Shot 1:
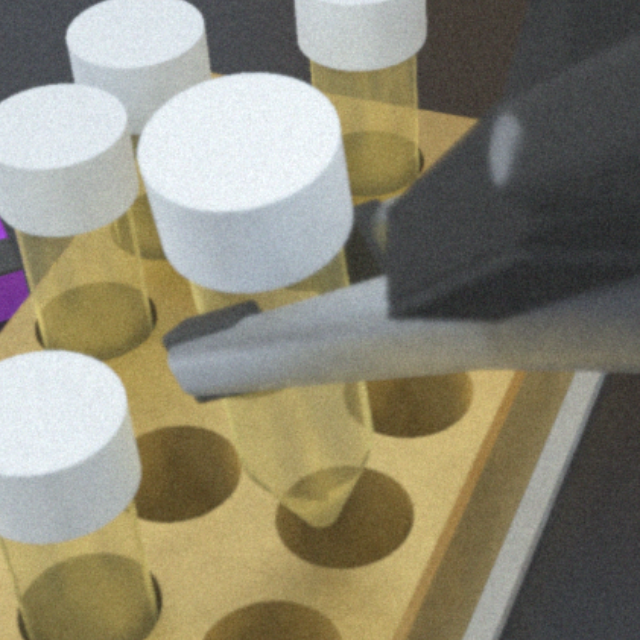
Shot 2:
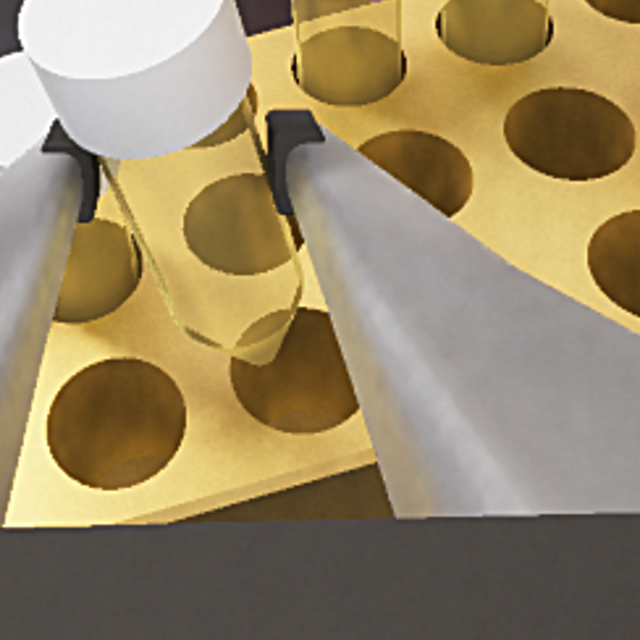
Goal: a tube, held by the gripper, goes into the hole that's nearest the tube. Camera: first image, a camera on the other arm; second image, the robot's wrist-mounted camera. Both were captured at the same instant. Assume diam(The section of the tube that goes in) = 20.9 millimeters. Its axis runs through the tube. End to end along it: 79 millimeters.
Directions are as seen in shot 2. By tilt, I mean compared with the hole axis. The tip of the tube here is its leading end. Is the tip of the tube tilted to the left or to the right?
The tip is tilted to the right.
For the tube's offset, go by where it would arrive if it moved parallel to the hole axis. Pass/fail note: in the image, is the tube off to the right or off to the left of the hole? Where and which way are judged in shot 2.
Off to the left
